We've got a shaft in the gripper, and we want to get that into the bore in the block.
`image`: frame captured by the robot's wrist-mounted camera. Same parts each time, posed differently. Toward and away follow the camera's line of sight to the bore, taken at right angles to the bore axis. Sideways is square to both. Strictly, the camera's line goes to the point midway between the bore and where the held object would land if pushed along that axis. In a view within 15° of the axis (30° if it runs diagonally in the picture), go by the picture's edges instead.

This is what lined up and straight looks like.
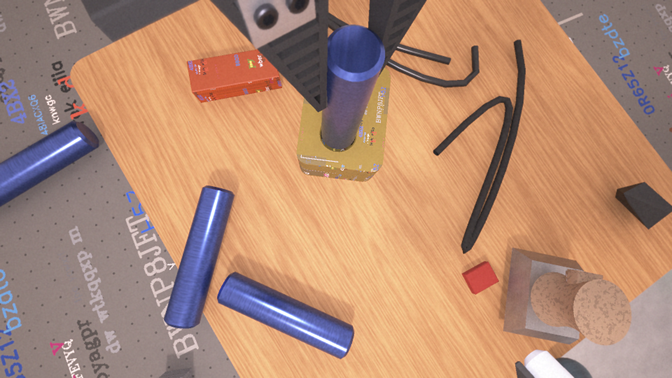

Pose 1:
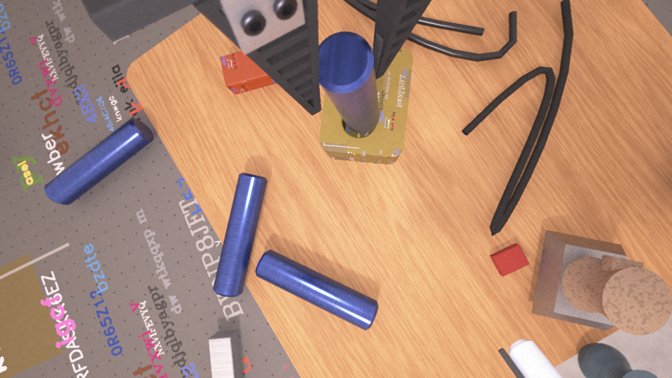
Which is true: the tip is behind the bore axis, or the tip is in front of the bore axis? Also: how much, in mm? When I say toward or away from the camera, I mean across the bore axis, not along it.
behind, 1 mm

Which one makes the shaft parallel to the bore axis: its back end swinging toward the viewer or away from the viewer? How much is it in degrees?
away, 3°

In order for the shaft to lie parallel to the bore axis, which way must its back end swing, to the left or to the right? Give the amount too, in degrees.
right, 4°

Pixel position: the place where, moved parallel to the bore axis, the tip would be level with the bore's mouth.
[362, 118]

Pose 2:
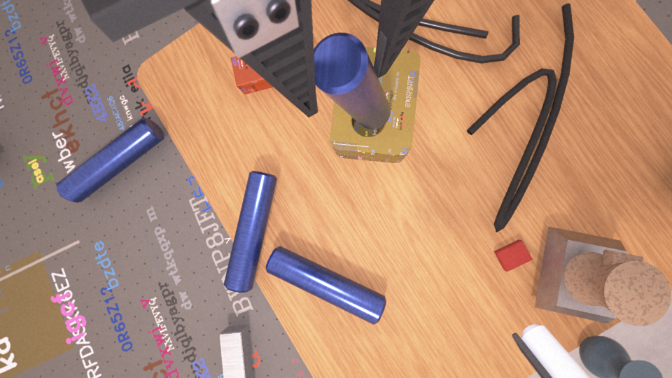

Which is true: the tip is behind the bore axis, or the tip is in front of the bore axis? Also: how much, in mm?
behind, 1 mm

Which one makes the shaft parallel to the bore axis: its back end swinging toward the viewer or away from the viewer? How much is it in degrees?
away, 6°

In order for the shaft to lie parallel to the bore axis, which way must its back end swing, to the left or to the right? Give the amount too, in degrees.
right, 9°

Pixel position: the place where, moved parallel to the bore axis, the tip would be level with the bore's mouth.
[373, 117]

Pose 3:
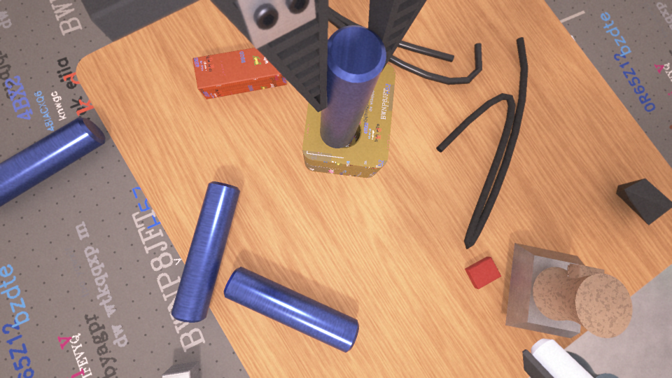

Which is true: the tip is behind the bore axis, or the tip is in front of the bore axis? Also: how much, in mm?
in front, 3 mm

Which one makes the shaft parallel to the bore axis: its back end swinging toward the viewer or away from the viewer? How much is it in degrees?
0°

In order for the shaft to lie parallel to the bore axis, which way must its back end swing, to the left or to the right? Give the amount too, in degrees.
left, 1°

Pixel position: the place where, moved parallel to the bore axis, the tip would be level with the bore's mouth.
[336, 133]

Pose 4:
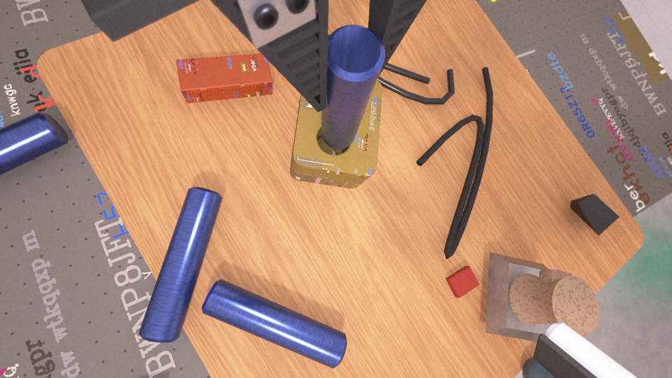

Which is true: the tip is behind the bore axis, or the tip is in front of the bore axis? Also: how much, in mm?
behind, 2 mm

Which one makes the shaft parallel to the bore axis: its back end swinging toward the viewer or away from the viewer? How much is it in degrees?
away, 8°

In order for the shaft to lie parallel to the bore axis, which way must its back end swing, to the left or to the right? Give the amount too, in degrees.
right, 5°

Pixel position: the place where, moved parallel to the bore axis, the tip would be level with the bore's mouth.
[336, 136]
